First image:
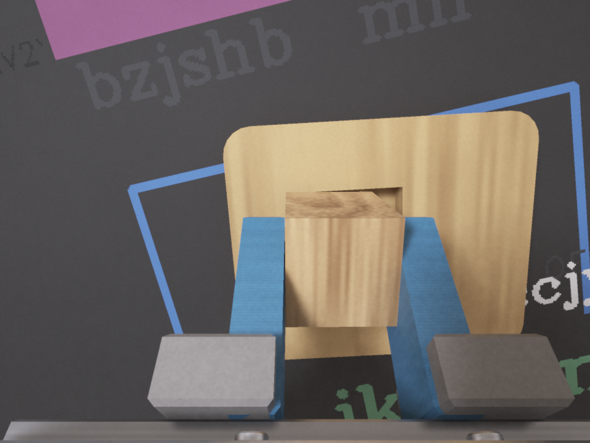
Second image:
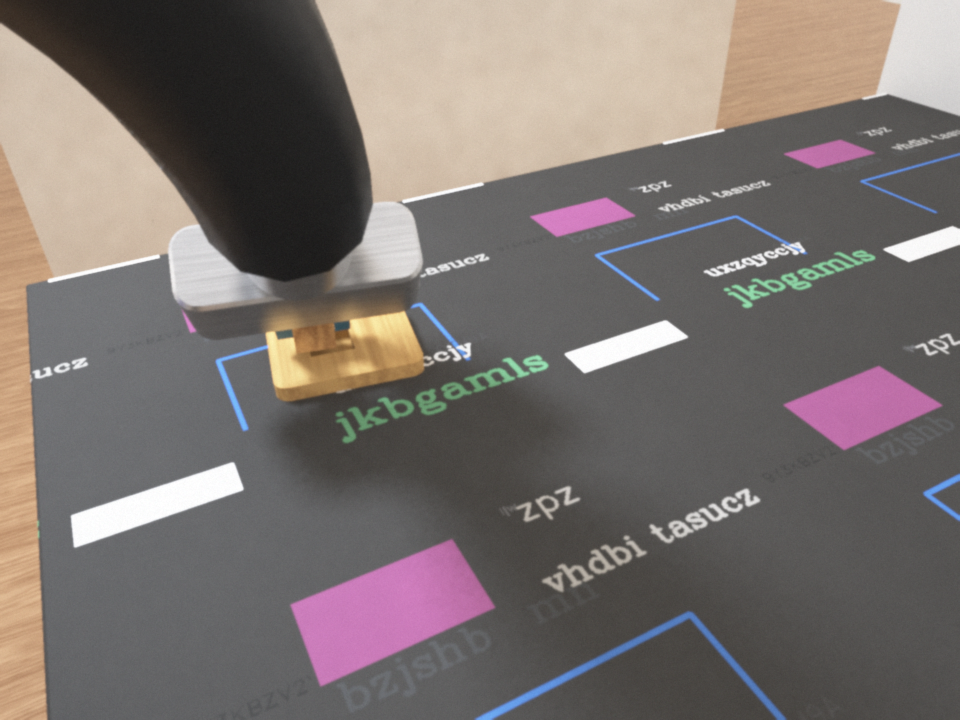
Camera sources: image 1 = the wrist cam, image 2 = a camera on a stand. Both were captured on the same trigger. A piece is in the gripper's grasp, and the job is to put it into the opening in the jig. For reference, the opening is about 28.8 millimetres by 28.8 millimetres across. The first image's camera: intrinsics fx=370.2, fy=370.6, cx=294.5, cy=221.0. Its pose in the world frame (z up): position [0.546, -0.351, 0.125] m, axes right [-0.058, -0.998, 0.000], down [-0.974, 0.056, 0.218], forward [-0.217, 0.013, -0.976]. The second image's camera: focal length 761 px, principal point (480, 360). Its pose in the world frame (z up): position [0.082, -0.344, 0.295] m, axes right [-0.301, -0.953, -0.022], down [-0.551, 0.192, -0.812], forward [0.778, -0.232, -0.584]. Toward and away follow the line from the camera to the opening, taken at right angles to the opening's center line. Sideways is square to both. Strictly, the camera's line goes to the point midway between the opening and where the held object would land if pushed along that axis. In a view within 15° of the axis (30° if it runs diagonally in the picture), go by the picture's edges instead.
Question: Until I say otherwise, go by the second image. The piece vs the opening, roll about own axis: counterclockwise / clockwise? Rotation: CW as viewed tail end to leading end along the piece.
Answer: Clockwise
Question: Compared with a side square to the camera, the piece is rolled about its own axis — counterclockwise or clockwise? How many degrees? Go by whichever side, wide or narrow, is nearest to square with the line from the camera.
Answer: Clockwise, 1°
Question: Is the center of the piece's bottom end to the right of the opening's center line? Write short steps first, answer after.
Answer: Leading end at (315, 339), opening at (329, 340)
Gap along the axis ≈ 2.4 mm
Pushed straight in, it lands at (315, 342)
Its miss has a component of 14.3 px left
Scale that way ≈ 1.53 px/mm
Offset = 14.3 / 1.53 = 9.3 mm
Final answer: No
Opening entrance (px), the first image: (356, 234)
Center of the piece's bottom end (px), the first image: (328, 233)
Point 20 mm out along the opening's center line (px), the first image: (369, 253)
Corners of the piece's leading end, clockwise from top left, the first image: (286, 191), (372, 191), (367, 272), (286, 272)
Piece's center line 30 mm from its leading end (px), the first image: (341, 269)
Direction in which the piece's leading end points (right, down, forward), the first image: [-0.01, -0.25, 0.97]
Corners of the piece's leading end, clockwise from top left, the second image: (294, 331), (333, 325), (336, 347), (296, 353)
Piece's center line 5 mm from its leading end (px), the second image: (314, 333)
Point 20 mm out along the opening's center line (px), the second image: (325, 315)
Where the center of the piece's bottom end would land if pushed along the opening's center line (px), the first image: (327, 231)
